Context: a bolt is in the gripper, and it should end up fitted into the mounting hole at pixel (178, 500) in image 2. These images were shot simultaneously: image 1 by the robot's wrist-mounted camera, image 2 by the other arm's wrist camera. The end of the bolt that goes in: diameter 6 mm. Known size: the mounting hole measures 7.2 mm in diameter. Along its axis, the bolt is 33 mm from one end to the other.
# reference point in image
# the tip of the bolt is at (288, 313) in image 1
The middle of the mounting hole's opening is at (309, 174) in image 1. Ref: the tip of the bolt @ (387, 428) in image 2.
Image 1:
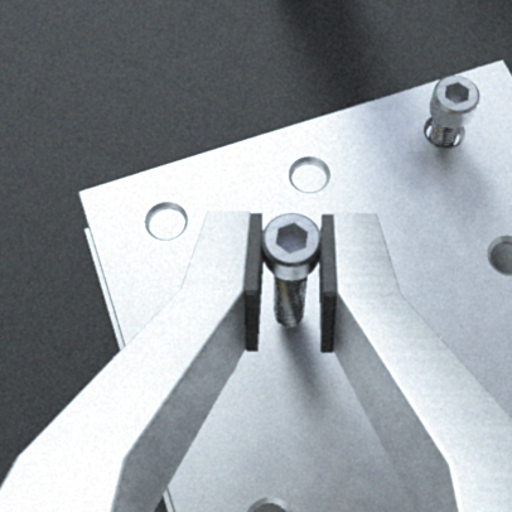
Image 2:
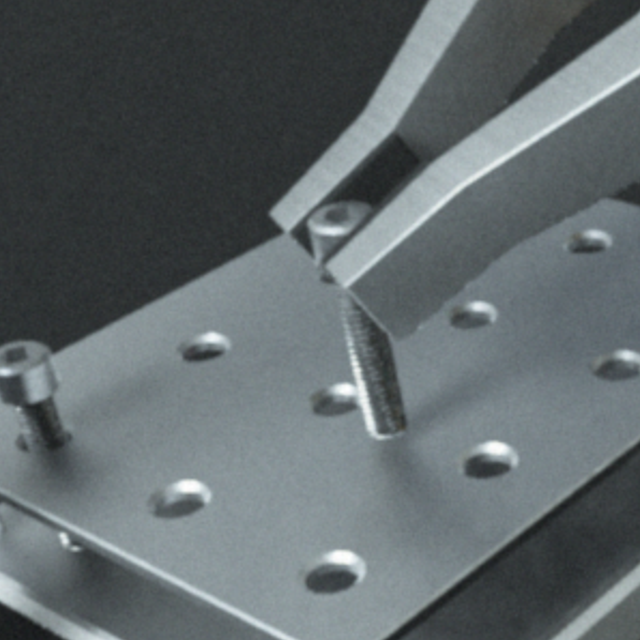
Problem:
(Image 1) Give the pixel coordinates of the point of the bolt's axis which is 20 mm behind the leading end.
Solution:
(290, 272)
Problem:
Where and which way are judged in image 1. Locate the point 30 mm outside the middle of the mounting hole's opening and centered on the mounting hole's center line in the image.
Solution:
(314, 91)
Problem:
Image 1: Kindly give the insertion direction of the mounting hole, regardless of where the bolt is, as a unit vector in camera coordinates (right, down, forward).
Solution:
[-0.01, 0.41, 0.91]
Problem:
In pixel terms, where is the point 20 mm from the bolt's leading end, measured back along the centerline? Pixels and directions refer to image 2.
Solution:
(361, 305)
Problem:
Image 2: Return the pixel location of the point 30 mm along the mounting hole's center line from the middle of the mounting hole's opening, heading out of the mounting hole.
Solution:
(120, 309)
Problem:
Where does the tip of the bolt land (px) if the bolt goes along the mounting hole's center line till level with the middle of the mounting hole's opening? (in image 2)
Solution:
(389, 439)
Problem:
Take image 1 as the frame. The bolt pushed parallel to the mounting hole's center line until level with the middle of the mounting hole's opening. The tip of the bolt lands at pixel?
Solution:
(288, 316)
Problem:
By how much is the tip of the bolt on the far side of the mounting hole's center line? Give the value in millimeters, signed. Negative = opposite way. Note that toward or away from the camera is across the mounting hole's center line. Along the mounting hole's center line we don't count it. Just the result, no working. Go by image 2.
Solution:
4.0
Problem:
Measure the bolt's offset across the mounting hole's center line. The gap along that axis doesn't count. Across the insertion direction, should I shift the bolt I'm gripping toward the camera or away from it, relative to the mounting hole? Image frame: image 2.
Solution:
I should shift it toward the camera.
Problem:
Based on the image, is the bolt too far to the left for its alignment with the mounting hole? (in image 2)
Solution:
No
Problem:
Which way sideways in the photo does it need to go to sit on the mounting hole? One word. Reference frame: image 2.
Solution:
left
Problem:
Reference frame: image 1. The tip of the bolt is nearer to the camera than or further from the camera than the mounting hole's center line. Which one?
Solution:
Nearer
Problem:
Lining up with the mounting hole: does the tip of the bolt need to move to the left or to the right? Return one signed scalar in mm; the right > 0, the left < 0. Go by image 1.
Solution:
2.9
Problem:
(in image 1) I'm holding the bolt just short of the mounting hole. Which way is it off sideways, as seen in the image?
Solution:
Left.
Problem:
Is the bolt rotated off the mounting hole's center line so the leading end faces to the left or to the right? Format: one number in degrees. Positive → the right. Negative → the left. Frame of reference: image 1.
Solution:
-0.5
